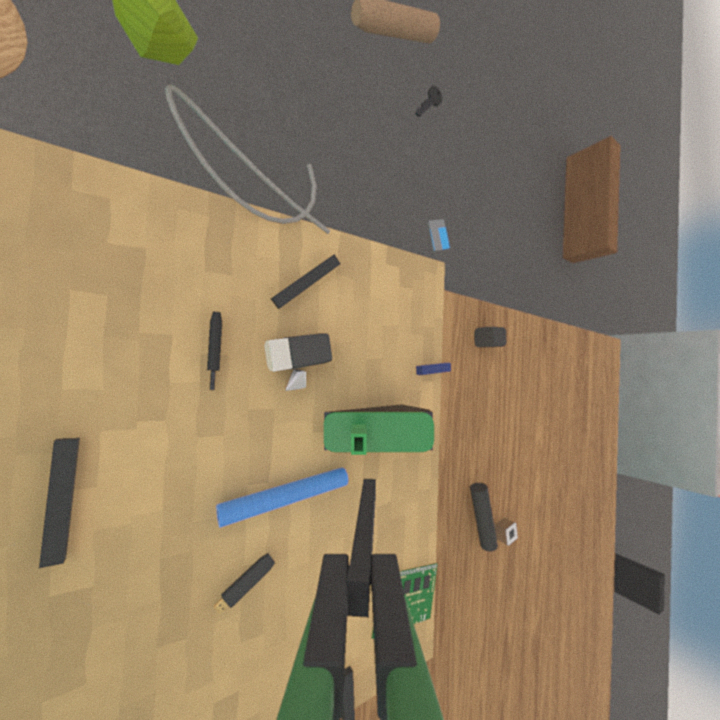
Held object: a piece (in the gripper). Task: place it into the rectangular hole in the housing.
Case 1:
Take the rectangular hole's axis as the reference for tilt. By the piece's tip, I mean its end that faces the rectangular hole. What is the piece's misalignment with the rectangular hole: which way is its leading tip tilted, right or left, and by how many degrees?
Right, 4.6 degrees
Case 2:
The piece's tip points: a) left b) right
b
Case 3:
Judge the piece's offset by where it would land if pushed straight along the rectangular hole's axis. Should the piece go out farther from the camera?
No
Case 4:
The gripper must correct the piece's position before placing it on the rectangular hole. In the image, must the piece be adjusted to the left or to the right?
To the left
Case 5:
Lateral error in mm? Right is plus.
5.6 mm
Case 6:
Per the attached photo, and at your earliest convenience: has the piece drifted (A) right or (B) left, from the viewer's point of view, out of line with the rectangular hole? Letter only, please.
A
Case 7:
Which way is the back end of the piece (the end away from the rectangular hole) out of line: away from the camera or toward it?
Away from the camera
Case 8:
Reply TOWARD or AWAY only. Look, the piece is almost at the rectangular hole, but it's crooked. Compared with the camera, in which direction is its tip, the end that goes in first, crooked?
TOWARD
